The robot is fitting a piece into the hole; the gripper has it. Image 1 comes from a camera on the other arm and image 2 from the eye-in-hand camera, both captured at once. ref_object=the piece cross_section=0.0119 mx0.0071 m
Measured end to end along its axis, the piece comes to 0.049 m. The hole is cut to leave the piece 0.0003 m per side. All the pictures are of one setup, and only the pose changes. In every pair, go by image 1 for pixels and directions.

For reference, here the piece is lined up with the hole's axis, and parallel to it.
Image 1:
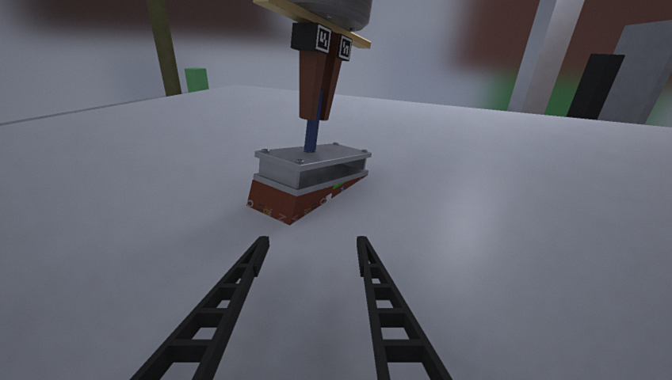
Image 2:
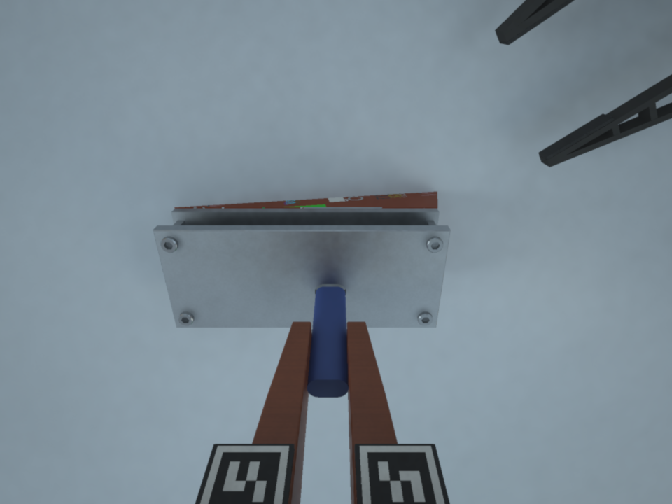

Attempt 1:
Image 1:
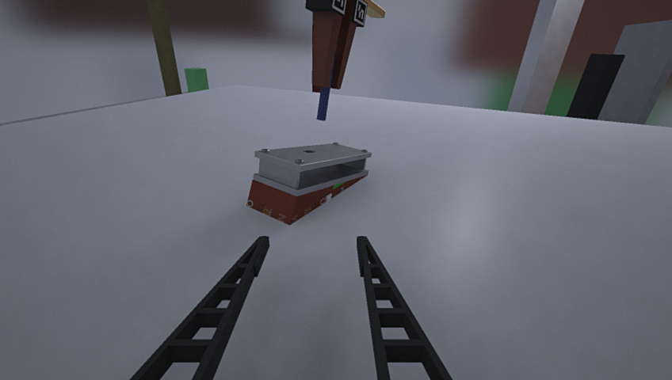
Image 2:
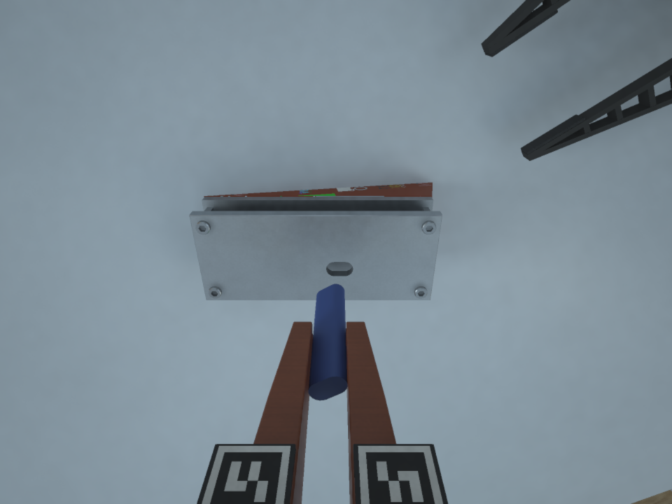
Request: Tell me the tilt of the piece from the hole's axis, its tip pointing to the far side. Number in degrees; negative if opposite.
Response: 1
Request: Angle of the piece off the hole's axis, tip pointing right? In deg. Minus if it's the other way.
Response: -1
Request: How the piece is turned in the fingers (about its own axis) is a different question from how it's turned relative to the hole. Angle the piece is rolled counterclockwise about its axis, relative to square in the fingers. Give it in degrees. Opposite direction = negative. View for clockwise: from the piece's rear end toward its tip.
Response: 30
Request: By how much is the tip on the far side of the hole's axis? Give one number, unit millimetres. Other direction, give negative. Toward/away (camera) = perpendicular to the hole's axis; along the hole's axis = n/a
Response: 0.1

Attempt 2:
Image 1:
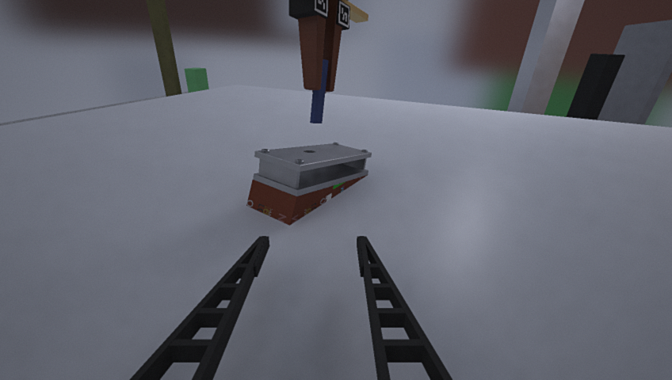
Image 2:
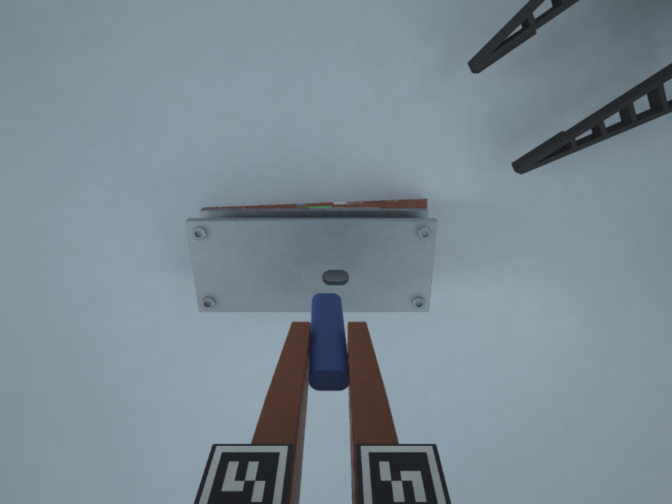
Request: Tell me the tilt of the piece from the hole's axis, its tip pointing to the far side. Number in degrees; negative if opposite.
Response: 2
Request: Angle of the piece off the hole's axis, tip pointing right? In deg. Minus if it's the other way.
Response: 1
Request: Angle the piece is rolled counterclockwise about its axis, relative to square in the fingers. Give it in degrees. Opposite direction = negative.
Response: -2
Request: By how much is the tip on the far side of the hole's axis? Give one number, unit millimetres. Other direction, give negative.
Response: 2.5
